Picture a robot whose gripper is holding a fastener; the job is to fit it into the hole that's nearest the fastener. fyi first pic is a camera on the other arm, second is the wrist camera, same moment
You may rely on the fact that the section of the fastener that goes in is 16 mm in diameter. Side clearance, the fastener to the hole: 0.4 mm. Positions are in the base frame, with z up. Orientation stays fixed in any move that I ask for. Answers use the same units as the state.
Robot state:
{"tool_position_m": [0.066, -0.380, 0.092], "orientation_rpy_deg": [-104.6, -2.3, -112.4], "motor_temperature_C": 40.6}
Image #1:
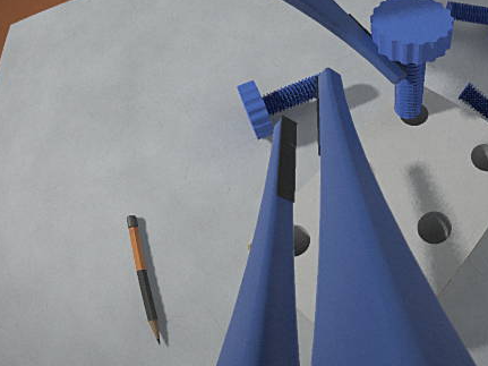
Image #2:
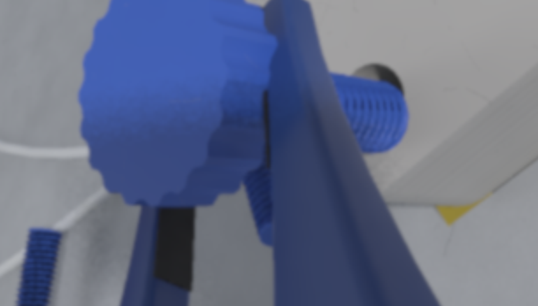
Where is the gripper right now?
[0.066, -0.380, 0.092]
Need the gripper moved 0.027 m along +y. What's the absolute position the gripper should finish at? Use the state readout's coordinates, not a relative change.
[0.066, -0.353, 0.092]
